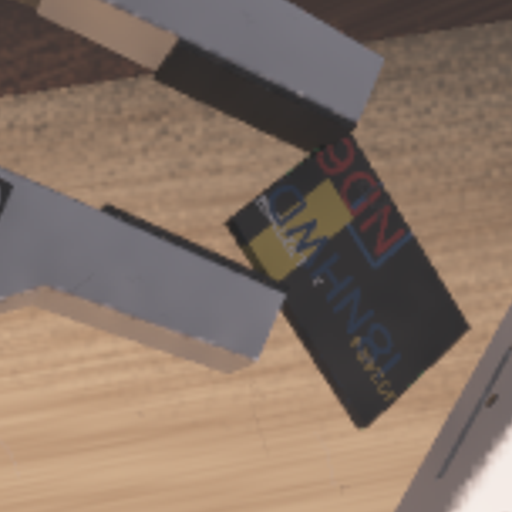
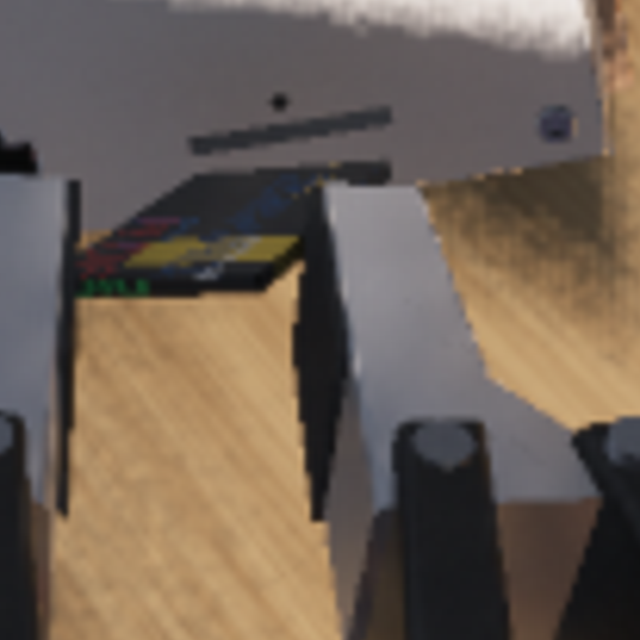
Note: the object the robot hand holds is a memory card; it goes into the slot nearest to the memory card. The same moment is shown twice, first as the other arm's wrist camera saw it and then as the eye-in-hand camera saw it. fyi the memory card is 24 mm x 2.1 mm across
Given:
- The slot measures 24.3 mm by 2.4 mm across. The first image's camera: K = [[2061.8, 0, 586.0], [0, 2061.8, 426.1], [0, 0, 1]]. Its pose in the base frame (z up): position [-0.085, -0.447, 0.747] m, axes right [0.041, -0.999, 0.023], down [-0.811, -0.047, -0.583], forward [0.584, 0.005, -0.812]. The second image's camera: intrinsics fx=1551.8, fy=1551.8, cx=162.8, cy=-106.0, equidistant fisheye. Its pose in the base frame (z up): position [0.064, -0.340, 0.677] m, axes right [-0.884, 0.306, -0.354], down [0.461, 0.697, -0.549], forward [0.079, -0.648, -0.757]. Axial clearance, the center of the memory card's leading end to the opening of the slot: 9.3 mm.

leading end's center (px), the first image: (416, 378)
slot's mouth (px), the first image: (476, 410)
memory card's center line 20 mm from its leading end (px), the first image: (336, 252)
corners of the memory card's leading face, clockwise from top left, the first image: (358, 430), (461, 331), (471, 328), (368, 428)
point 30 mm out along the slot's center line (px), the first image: (304, 269)
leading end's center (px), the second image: (291, 175)
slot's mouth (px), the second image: (288, 132)
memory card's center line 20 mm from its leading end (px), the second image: (206, 241)
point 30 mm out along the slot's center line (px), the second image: (241, 271)
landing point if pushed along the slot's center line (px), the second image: (304, 136)
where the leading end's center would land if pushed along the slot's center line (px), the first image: (468, 420)
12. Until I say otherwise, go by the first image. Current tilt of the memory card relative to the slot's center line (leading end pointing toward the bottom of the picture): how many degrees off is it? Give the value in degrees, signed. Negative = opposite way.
18.0
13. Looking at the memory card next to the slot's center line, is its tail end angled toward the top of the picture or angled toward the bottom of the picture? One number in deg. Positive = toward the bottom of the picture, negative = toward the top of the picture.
-18.0
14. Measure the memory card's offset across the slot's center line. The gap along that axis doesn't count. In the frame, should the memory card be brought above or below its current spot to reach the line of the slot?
Above
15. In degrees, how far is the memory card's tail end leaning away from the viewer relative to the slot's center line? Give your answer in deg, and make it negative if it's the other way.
-1.6
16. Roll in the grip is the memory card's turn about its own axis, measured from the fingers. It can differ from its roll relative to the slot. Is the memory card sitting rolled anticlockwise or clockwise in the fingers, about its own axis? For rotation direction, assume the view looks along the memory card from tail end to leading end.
anticlockwise
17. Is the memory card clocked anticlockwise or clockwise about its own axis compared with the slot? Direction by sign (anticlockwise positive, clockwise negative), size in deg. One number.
1.1
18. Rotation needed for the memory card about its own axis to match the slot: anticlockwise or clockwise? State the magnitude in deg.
1.1° clockwise
